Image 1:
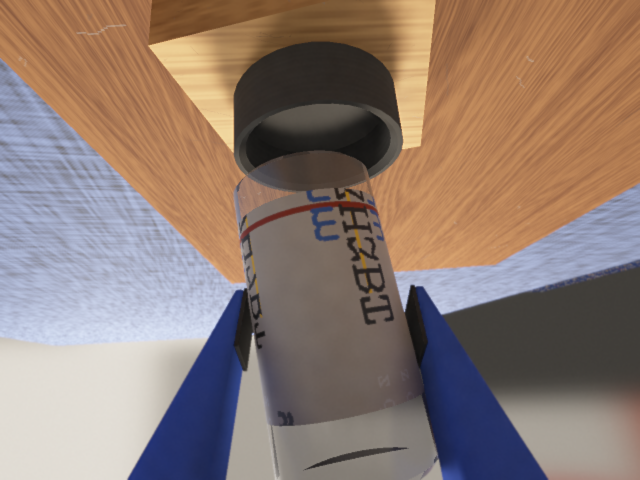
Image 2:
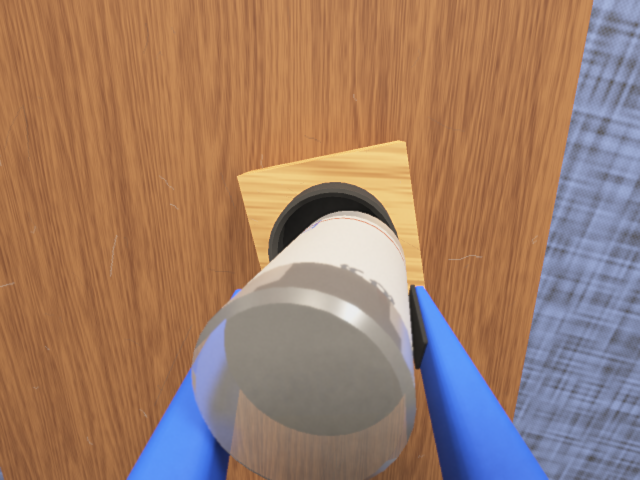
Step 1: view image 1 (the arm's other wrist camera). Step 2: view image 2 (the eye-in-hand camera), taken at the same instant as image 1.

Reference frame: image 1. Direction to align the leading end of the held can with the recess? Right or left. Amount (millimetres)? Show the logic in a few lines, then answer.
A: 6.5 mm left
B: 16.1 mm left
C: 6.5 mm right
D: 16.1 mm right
Leading end at (300, 183), recess at (318, 156)
Gap along the axis ≈ 9.6 mm
Pushed straight in, it lands at (298, 156)
Its miss has a component of 20.2 px left
Scale that way ≈ 3.11 px/mm
Offset = 20.2 / 3.11 = 6.5 mm
Final answer: C

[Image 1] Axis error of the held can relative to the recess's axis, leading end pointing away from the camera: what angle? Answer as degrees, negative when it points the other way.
-2

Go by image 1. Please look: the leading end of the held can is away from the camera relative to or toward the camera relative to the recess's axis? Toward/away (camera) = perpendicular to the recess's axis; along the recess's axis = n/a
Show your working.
Image 1: leading end at (300, 183), recess at (318, 156)
Image 2: leading end at (349, 264), recess at (333, 254)
Let g be the gap along the axis, d the offset away from image 1's camera, and s the offset to the right in image 1
s ≈ -6.5 mm
In image 1 it looks 7.8 mm out along the axis: 0.86 g + 0.52 d + 0.02 s = 7.8
In image 2 it looks 3.0 mm out along the axis: 0.32 g - 0.94 d + 0.11 s = 3.0
Solving: g = 9.6 mm, d = -0.7 mm
Final answer: toward

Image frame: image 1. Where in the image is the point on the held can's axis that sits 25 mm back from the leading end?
(315, 259)

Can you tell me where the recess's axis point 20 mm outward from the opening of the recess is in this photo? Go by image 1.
(323, 213)

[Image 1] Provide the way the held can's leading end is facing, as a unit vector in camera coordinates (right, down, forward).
[-0.19, -0.94, 0.27]

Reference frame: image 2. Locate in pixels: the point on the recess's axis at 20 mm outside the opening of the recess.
(331, 271)

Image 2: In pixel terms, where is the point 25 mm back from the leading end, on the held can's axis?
(339, 287)

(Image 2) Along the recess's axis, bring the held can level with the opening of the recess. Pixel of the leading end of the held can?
(349, 256)

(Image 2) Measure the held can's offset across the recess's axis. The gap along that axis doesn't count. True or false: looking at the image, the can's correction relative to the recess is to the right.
False

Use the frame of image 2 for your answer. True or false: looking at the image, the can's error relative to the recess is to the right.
True
